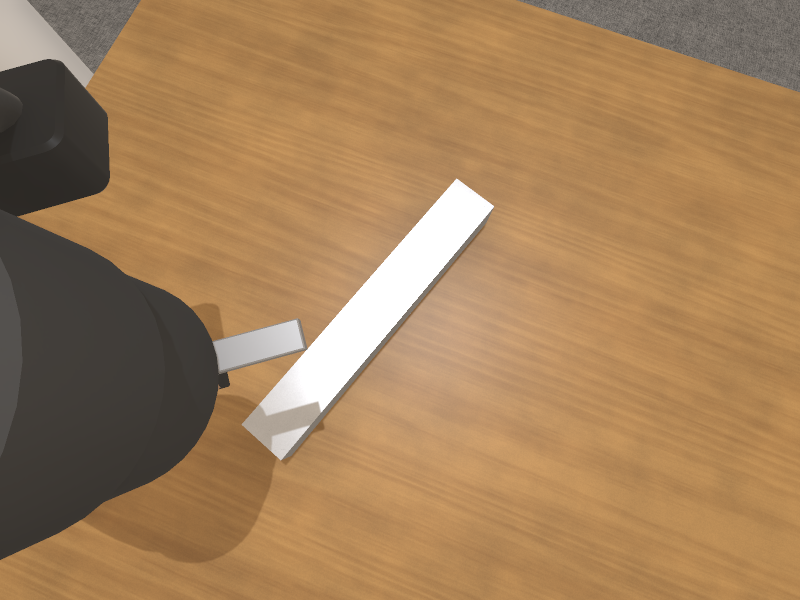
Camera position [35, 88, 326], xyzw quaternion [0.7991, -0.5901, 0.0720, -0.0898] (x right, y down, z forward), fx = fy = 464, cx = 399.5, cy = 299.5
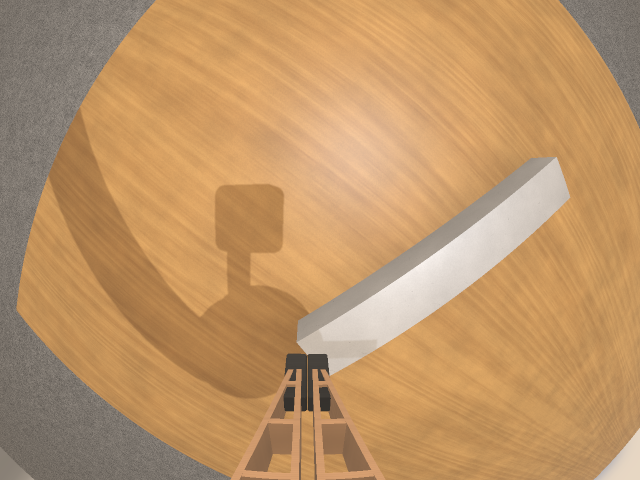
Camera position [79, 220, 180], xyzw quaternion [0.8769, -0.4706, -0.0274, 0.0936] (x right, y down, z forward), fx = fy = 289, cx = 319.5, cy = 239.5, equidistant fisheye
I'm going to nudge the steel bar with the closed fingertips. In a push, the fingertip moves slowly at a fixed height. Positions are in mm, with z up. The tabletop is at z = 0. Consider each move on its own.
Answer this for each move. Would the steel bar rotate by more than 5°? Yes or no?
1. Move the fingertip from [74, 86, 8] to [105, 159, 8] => Yes
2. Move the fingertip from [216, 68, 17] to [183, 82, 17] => No
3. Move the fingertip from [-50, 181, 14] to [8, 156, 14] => No
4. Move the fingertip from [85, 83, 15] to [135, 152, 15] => Yes
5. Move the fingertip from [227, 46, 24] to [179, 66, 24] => No
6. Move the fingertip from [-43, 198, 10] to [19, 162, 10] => No
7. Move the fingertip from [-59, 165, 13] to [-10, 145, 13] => No
